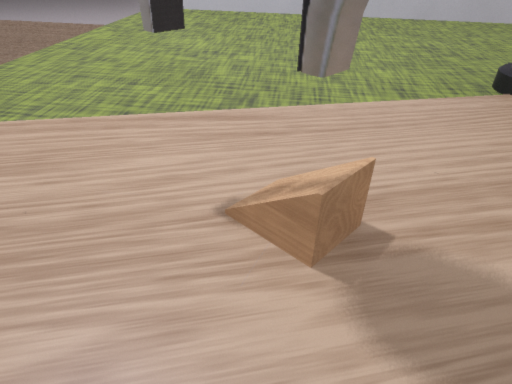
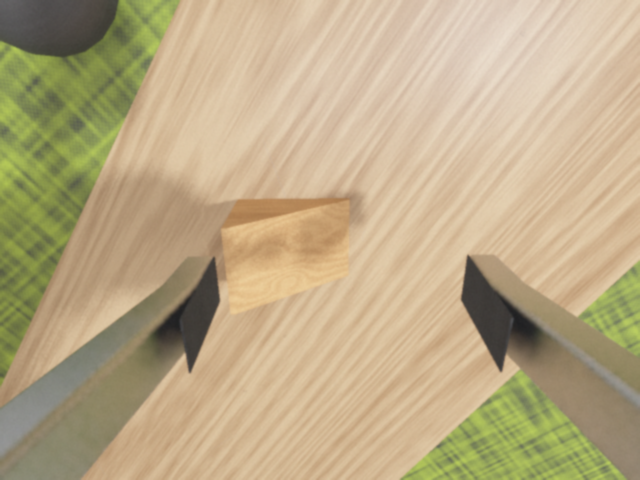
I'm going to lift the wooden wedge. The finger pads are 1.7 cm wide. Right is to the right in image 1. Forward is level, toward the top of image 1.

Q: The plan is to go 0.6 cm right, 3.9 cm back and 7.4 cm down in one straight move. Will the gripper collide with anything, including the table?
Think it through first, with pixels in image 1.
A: Path of the gripper's tip: (230, 45) to (240, 247)
Height above the table: 9.0 cm to 1.7 cm
Nothing is in the way.
Answer: No
